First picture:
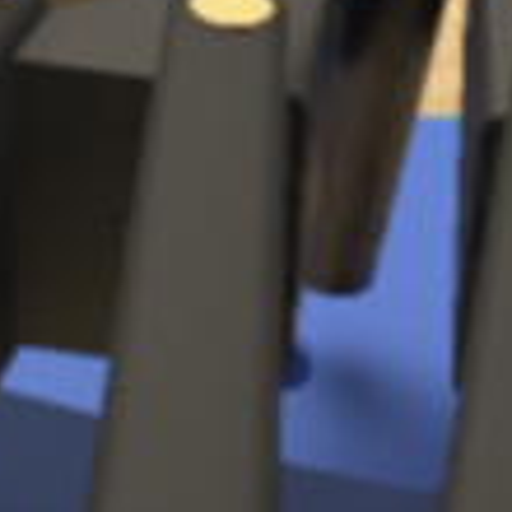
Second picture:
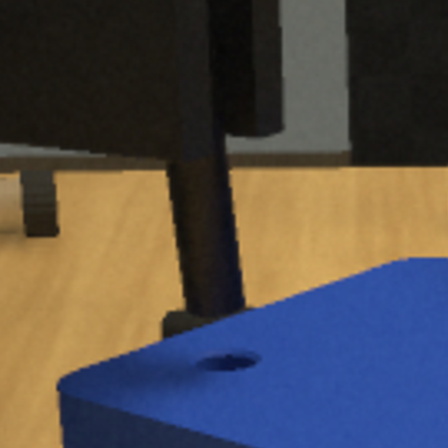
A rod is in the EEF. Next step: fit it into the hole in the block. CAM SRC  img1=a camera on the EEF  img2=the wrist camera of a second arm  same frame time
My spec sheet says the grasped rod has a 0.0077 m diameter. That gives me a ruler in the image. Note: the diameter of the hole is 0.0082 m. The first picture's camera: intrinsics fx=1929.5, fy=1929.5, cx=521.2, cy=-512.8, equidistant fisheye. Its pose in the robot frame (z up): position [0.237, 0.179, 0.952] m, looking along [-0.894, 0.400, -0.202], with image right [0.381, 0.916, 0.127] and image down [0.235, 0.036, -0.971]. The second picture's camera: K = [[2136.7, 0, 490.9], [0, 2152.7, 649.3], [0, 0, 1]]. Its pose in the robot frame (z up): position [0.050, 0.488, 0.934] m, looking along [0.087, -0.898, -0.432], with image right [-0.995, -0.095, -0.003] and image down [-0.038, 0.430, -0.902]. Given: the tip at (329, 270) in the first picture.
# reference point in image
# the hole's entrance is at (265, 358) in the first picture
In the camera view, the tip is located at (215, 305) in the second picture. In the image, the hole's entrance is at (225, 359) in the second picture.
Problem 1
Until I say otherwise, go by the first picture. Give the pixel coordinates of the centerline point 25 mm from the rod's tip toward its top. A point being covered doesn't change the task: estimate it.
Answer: (392, 20)
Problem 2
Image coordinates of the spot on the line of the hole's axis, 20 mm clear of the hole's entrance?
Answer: (282, 167)
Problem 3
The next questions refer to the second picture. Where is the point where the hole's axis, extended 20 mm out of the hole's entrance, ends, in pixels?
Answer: (216, 207)
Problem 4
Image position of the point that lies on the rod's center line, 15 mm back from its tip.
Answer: (200, 191)
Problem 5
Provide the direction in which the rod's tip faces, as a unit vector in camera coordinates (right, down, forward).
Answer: [0.05, 0.85, 0.52]
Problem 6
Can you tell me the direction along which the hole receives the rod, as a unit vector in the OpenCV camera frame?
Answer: [0.00, 0.90, 0.43]
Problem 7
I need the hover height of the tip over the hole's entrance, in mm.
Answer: 8.8 mm
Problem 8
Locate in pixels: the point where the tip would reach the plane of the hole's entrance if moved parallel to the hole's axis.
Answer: (219, 372)
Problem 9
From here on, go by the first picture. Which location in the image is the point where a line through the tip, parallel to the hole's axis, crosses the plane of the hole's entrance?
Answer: (321, 350)
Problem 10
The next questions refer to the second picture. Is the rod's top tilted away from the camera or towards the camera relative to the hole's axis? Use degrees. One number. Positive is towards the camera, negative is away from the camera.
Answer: 5
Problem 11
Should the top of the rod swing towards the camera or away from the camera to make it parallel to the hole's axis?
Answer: away
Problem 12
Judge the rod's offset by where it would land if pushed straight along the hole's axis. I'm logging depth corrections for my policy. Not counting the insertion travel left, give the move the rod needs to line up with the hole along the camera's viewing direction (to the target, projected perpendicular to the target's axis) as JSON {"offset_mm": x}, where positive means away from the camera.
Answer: {"offset_mm": 5.0}
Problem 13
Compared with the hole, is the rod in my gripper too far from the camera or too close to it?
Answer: It's too close to the camera.
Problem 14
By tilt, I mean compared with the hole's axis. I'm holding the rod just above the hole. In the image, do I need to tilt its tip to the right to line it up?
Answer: No
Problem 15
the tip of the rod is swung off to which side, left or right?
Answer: right
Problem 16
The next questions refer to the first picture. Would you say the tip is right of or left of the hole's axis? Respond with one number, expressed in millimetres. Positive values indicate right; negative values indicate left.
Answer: 4.7
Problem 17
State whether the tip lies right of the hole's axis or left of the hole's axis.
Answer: right
